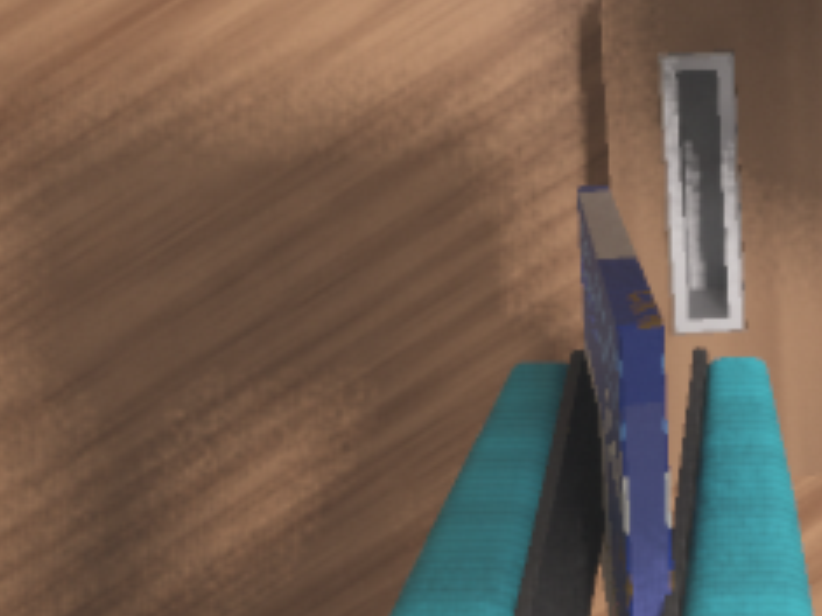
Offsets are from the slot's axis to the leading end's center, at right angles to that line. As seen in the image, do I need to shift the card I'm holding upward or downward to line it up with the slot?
upward

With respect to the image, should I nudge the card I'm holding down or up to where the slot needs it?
up

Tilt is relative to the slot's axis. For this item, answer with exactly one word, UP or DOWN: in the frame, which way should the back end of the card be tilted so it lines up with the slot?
UP

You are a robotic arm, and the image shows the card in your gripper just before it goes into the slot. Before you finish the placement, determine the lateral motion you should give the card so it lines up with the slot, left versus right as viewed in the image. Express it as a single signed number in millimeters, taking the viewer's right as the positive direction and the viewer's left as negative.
+6.7 mm

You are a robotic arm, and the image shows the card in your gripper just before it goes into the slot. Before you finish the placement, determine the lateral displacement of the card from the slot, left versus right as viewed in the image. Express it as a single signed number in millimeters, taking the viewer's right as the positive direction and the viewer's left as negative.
-6.7 mm

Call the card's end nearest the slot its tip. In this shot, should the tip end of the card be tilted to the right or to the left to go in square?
It should be tilted to the right.

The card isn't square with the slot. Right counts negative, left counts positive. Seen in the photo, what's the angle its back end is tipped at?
-10°
